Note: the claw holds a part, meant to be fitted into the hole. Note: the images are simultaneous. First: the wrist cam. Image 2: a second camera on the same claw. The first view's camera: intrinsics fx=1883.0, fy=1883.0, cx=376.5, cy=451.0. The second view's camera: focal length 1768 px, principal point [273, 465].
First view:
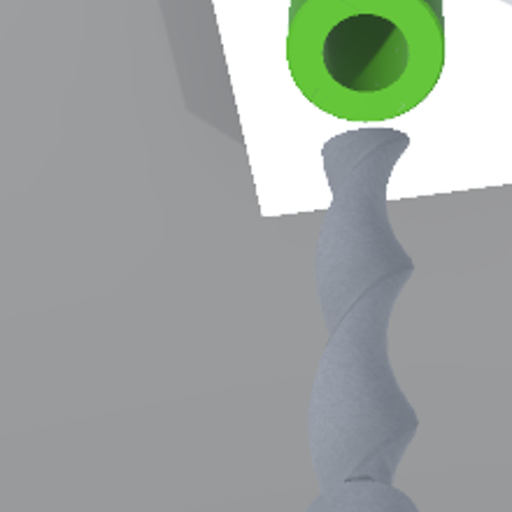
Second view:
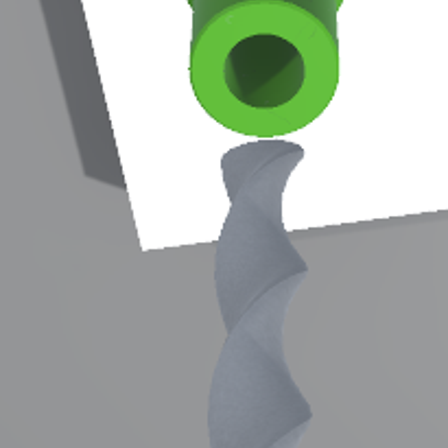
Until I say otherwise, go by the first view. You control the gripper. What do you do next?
It's lined up and straight, so guide it straight in.

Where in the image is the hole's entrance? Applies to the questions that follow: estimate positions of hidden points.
[365, 53]

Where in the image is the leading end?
[365, 145]

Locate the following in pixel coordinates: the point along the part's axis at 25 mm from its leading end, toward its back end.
[364, 278]

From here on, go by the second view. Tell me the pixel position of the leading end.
[262, 156]

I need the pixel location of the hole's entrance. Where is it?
[264, 71]

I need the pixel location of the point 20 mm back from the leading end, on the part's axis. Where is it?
[261, 253]

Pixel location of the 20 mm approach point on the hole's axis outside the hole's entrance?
[263, 154]

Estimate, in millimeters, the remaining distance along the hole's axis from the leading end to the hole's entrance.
21 mm

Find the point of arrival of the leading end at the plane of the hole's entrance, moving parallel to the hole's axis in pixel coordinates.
[263, 71]

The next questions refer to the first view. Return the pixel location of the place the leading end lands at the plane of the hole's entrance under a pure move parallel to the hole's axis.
[366, 53]
